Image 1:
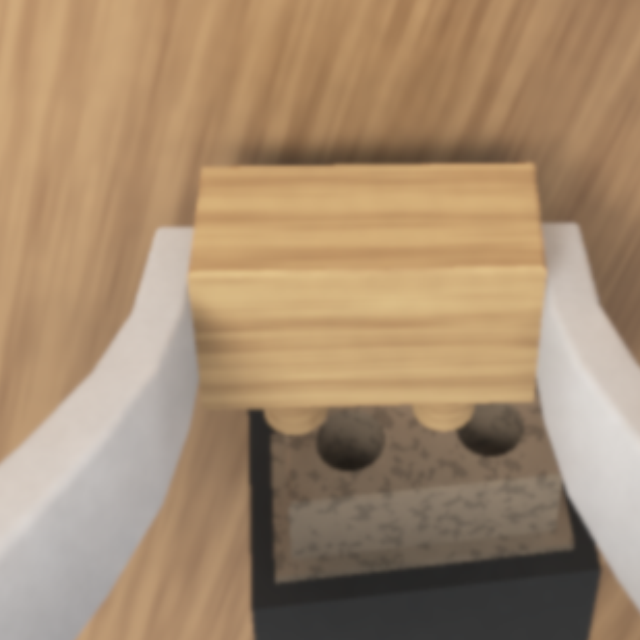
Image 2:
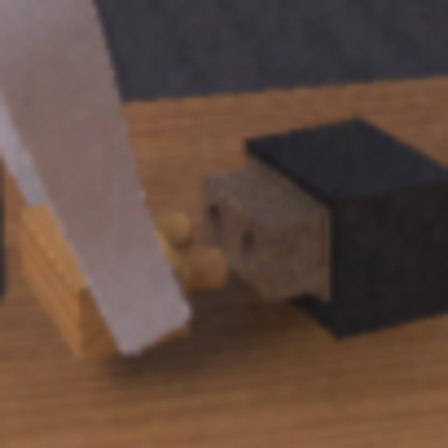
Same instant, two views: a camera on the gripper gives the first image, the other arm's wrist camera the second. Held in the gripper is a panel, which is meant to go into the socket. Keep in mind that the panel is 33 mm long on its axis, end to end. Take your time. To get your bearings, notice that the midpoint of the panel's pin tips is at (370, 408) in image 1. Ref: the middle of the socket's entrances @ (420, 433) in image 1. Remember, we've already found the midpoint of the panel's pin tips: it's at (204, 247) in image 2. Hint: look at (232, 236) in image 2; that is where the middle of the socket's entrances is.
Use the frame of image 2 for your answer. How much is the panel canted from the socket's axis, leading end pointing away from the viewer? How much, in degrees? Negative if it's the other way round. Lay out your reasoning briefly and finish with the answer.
If it were straight, the panel would be seen about 69° from end-on
It's seen about 70° from end-on
Its back end leans 70 - 69 = 1° away from the viewer, so its leading end points toward the viewer
=> -1

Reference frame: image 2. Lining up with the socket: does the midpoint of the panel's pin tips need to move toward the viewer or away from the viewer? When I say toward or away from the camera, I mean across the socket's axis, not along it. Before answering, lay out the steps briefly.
Image 2: leading end at (204, 247), socket at (232, 236)
Image 1: leading end at (370, 408), socket at (420, 433)
Let g be the gap along the axis, d the offset away from image 2's camera, and s the offset downward in image 2
s ≈ 0.9 mm
In image 2 it looks 5.9 mm out along the axis: 0.93 g + 0.37 d = 5.9
In image 1 it looks -5.9 mm across the axis (right is positive): 0.84 d - 0.54 s = -5.9
Solving: g = 8.9 mm, d = -6.4 mm
=> Away

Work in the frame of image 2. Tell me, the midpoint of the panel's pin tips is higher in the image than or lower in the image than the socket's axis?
Lower

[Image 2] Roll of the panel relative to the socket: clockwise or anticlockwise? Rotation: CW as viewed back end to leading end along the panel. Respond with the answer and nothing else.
Clockwise

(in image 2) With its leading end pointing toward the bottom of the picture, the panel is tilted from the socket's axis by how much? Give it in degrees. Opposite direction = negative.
-1

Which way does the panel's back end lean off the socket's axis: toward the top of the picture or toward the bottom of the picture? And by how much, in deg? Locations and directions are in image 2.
Down, 1°

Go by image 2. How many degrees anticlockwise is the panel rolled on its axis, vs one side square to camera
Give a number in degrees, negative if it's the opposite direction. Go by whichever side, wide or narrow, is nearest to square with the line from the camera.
-30
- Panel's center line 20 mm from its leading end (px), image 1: (369, 295)
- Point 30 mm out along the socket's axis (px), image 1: (426, 271)
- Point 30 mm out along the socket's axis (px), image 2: (94, 265)
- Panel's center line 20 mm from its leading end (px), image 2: (109, 268)
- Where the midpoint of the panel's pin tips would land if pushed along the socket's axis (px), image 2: (245, 238)
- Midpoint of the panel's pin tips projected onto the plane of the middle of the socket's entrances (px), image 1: (370, 452)
